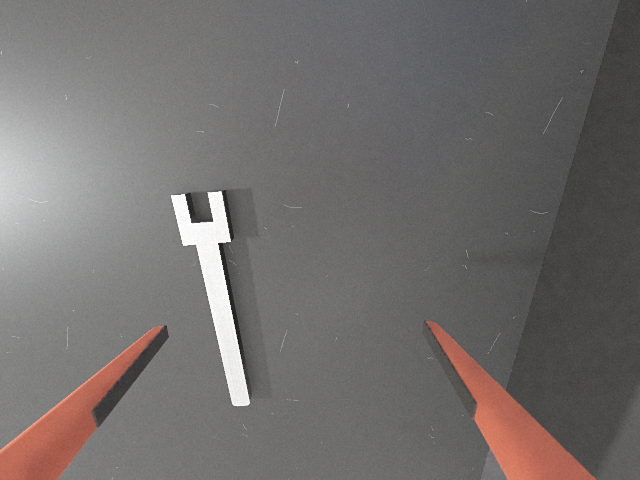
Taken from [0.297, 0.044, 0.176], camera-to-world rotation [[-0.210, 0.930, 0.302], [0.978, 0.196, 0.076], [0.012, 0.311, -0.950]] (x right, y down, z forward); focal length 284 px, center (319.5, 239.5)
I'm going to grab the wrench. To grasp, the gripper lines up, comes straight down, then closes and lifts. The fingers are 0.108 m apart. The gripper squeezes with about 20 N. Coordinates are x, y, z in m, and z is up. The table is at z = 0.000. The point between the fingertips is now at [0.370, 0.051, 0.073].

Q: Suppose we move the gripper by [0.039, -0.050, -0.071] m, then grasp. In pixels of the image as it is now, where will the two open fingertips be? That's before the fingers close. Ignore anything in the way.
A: [141, 301] and [299, 299]

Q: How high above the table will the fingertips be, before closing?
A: 0.002 m

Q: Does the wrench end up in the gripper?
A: Yes.

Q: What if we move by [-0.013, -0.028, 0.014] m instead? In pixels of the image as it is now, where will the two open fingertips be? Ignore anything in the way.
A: [71, 311] and [373, 306]

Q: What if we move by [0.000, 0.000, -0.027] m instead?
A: [194, 298] and [404, 295]

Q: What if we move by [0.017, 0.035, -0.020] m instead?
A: [253, 346] and [461, 342]

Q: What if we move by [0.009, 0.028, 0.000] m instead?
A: [231, 358] and [476, 353]

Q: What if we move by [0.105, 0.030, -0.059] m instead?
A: [241, 407] and [387, 404]

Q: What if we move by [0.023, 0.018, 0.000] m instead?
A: [205, 380] and [443, 376]

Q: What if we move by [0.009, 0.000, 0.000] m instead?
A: [166, 349] and [415, 344]
